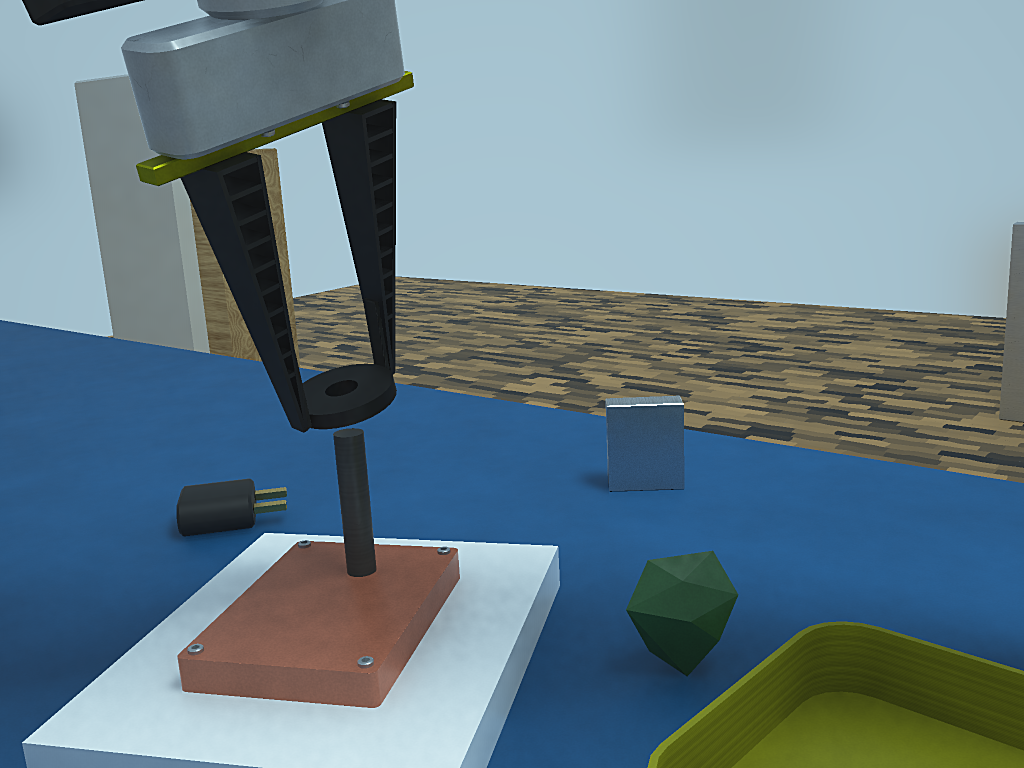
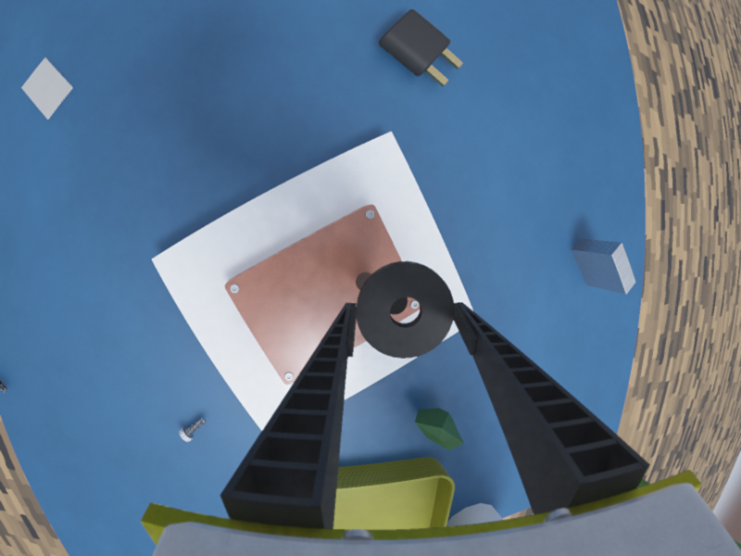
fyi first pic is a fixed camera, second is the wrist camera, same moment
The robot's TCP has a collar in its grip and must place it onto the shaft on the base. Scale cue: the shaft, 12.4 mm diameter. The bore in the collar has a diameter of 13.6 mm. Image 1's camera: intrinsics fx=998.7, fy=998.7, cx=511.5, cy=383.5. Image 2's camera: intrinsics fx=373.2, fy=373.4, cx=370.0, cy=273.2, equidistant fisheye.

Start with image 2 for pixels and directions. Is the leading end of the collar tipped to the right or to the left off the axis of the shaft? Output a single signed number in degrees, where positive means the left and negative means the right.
-14

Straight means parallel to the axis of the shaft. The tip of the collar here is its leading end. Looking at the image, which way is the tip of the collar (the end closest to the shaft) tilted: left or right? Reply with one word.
right

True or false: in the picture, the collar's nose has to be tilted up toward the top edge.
False

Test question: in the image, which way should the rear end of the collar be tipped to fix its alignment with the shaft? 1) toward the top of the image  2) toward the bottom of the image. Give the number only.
1

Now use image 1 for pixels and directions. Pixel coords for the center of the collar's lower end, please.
[345, 402]

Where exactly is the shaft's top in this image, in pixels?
[348, 432]

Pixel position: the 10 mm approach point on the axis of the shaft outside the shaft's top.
[346, 409]

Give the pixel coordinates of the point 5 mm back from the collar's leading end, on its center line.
[342, 391]

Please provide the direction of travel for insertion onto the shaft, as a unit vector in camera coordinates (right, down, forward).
[0.05, 0.97, 0.25]

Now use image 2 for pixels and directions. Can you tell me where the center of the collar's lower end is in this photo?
[404, 308]

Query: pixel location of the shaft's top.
[395, 302]

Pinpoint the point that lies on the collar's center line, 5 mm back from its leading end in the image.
[405, 311]

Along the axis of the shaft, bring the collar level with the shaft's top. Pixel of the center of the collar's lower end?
[395, 302]

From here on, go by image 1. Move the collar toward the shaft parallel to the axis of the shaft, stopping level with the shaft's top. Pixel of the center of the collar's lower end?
[348, 432]

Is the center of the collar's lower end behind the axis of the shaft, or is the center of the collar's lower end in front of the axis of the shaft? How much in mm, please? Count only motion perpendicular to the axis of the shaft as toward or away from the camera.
in front, 0.1 mm

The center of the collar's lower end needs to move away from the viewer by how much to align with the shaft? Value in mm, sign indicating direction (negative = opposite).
+0.1

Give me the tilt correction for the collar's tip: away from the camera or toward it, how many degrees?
Toward the camera, 11°

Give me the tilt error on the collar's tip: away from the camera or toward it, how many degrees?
Away from the camera, 11°
